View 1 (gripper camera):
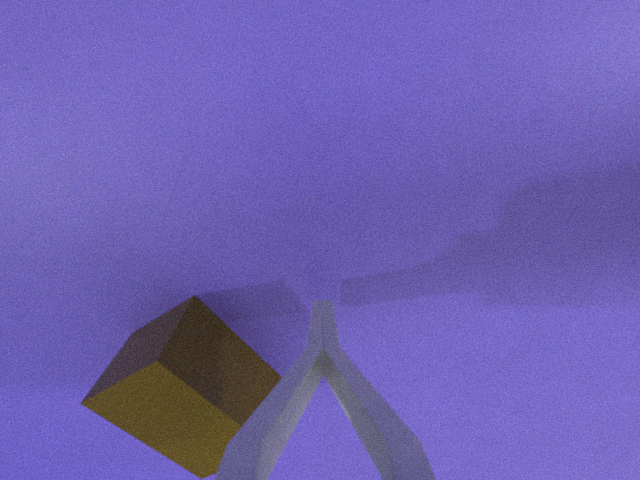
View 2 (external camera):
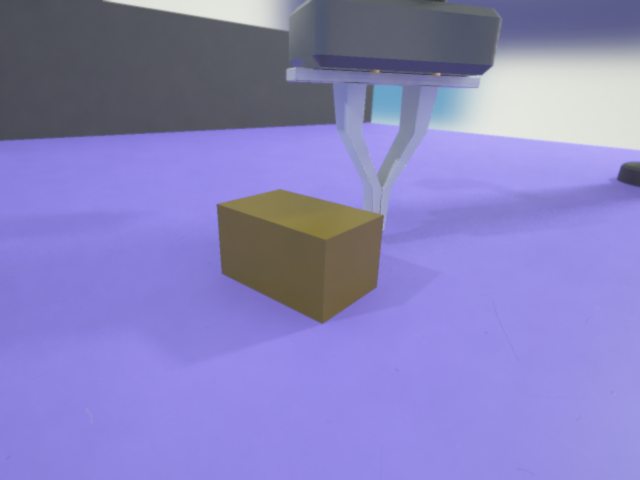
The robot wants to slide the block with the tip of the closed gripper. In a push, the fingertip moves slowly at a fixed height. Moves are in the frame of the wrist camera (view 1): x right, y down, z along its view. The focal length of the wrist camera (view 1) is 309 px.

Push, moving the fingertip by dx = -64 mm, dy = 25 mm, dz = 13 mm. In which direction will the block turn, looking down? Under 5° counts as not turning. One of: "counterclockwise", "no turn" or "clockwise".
counterclockwise

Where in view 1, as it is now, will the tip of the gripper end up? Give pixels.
(187, 359)

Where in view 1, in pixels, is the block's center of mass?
(198, 388)

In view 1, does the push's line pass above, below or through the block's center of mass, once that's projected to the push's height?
Above it

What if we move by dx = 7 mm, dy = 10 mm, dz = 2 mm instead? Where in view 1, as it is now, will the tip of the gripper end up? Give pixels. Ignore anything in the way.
(339, 336)

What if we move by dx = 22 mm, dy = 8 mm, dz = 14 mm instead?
(367, 323)

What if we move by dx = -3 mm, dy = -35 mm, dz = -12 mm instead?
(315, 233)

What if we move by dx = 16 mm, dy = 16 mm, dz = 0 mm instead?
(359, 351)

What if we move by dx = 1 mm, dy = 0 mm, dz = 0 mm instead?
(326, 313)

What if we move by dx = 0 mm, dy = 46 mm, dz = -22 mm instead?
(324, 454)
